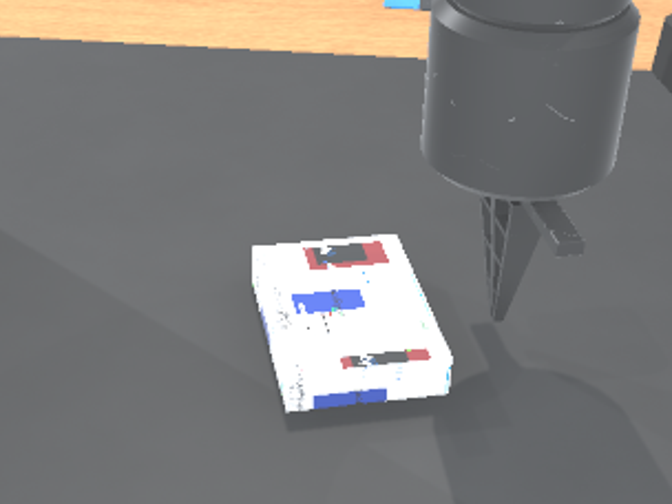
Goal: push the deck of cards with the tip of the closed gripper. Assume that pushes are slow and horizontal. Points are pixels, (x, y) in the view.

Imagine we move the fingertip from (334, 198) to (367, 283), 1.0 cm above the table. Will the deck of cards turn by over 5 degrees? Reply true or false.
true
